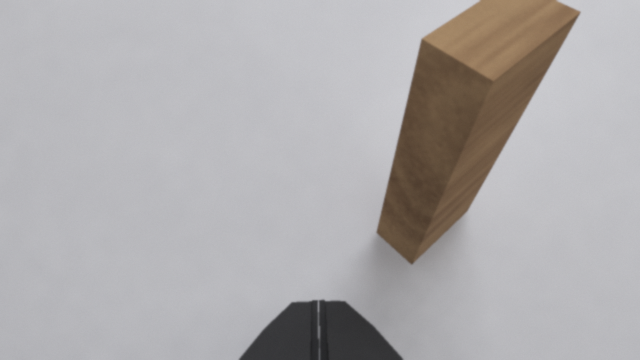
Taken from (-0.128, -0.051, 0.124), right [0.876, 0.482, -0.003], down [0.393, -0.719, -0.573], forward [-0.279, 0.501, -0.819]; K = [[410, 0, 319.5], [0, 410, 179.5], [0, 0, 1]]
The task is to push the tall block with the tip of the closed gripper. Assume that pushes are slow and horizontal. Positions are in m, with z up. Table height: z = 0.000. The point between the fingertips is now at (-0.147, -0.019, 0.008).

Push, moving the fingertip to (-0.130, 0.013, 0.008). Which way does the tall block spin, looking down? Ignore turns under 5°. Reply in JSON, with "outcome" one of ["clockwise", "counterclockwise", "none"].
{"outcome": "counterclockwise"}

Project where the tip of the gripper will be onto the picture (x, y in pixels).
(415, 241)

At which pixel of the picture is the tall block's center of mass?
(451, 151)

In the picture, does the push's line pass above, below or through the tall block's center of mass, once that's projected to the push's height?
Below it
